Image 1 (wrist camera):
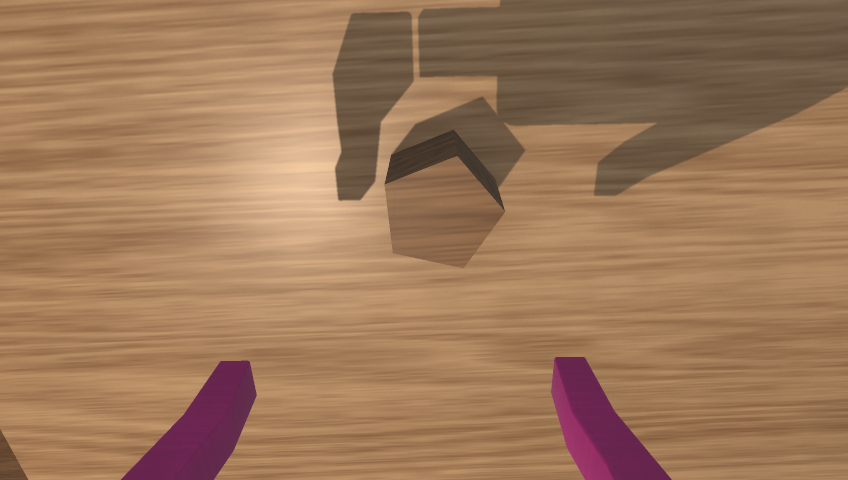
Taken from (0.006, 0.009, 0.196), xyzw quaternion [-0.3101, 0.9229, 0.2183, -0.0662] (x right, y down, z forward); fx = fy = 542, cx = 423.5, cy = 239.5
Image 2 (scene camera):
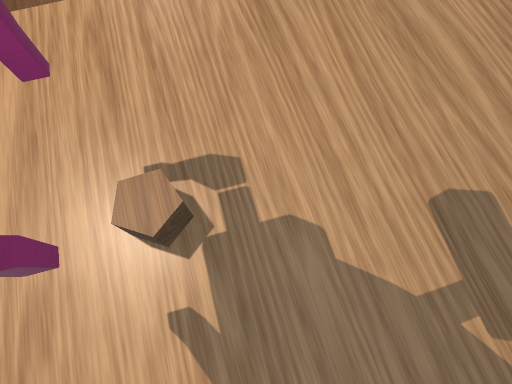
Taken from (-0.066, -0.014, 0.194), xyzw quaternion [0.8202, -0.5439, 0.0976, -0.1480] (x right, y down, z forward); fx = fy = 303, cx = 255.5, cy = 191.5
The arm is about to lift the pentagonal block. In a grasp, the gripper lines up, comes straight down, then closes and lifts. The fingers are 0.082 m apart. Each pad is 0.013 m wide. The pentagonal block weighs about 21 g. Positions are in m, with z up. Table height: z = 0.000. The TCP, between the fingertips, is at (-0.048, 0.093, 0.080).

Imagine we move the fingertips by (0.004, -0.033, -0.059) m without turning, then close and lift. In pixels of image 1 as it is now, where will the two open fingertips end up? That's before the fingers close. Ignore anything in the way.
(337, 200) and (574, 196)

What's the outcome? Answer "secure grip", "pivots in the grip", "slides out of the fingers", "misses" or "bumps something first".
secure grip
